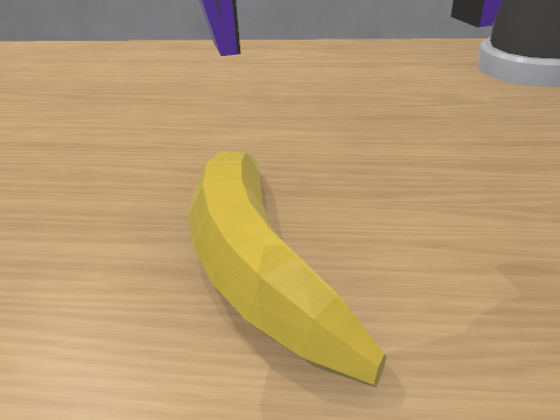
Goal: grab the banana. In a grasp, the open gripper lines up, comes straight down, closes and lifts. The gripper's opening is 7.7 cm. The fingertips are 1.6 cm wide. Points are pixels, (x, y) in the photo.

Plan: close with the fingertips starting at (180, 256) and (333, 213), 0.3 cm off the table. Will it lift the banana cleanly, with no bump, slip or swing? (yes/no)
yes
